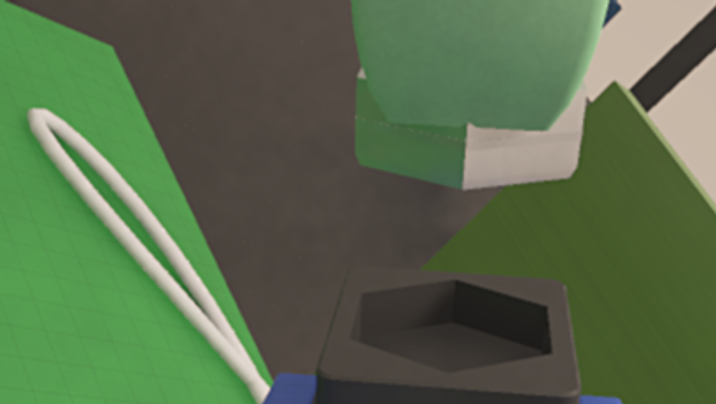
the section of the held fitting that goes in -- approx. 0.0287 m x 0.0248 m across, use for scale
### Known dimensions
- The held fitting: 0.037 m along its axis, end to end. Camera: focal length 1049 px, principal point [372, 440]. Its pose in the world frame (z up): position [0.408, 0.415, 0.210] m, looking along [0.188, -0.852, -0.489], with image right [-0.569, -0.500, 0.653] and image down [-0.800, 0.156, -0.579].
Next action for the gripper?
It's lined up and straight, so slide it straight in.
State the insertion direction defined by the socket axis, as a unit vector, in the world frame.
[-0.57, -0.29, -0.77]
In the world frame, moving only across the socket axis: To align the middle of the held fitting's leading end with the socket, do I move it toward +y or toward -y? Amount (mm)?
0 mm
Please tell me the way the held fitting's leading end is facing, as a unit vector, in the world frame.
[-0.57, -0.29, -0.77]
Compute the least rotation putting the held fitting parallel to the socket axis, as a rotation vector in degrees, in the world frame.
[0, 0, 0]
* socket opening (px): [452, 322]
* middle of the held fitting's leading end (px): [465, 154]
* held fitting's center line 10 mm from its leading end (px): [472, 66]
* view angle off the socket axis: 66 deg
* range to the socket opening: 13.7 cm
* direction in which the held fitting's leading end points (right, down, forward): [-0.03, 0.86, 0.52]
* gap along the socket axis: 22 mm
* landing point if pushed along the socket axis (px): [452, 322]
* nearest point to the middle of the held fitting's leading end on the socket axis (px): [465, 154]
